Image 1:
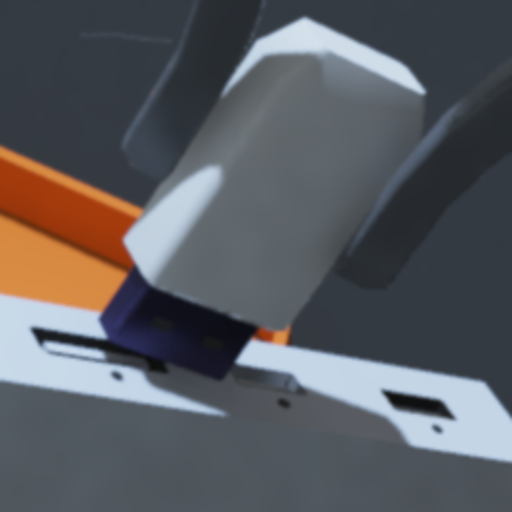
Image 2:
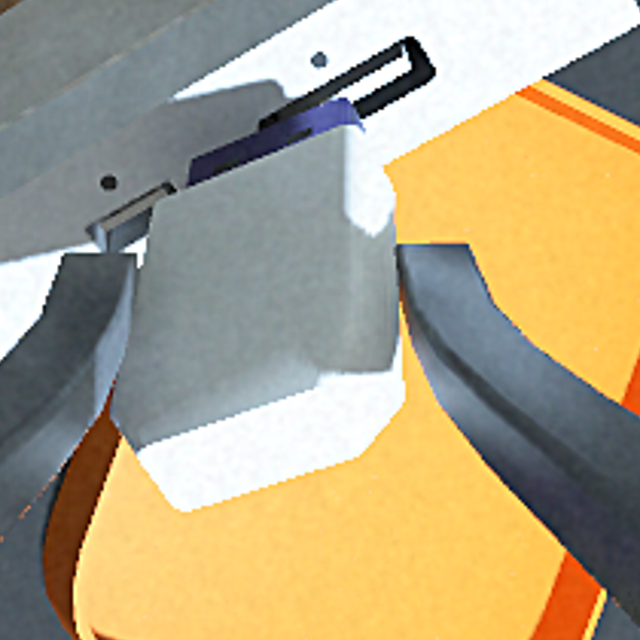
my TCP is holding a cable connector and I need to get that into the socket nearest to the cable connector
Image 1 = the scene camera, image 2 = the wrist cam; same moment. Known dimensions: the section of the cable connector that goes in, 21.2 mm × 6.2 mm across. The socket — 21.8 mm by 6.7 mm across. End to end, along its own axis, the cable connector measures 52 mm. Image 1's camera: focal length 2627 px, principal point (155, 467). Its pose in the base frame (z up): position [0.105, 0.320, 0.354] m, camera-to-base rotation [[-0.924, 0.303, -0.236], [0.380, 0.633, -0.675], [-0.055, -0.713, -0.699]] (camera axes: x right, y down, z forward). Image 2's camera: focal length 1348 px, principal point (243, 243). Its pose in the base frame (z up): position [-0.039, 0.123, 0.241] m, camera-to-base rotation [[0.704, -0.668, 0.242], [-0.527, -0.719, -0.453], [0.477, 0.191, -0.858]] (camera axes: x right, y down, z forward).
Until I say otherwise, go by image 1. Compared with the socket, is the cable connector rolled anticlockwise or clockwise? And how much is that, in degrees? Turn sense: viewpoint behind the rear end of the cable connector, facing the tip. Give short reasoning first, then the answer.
Across its tip, its midline runs from (101, 329) to (217, 371)
Matched to the socket, that would run from (102, 332) to (215, 368)
So it's rolled about 4° clockwise
So: 4° clockwise

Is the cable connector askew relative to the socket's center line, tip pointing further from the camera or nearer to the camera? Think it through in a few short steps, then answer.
If it were straight, the cable connector would be seen about 64° from end-on
It's seen about 69° from end-on
Its rear end leans 69 - 64 = 5° further from the camera, so its tip points nearer to the camera
So: nearer

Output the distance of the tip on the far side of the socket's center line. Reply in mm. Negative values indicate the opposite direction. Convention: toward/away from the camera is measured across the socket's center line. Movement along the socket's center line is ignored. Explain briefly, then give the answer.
Image 1: tip at (160, 351), socket at (99, 350)
Image 2: tip at (276, 147), socket at (345, 100)
Let g be the gap along the axis, d the offset away from image 1's camera, and s the offset to the right in image 1
s ≈ 7.5 mm
In image 1 it looks 4.0 mm out along the axis: 0.9 g + 0.45 d - 0.01 s = 4.0
In image 2 it looks 3.4 mm out along the axis: 0.43 g + 0.84 d - 0.32 s = 3.4
Solving: g = 1.4 mm, d = 6.2 mm
So: 6.2

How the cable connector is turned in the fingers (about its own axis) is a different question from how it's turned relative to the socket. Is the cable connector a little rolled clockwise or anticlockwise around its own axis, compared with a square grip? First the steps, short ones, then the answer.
Across its tip, its midline runs from (101, 329) to (217, 371)
Square in the fingers, that would run from (96, 313) to (222, 388)
So it's rolled about 26° anticlockwise
So: anticlockwise

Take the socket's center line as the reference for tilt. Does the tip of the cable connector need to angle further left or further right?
Further right

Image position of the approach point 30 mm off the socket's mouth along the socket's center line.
(194, 175)

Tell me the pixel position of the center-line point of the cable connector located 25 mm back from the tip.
(256, 212)

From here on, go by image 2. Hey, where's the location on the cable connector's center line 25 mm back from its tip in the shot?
(266, 271)

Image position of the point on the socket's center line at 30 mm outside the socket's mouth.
(376, 228)

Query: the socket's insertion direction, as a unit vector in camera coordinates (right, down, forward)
[-0.04, -0.51, 0.86]

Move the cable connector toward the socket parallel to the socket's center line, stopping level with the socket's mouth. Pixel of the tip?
(276, 142)

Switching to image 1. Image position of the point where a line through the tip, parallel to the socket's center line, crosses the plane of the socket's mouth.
(155, 359)

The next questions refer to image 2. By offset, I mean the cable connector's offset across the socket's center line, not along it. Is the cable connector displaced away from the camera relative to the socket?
Yes

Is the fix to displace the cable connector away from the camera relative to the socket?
No

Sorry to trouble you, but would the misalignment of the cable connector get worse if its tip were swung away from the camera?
No

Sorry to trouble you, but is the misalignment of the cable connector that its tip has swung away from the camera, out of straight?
No
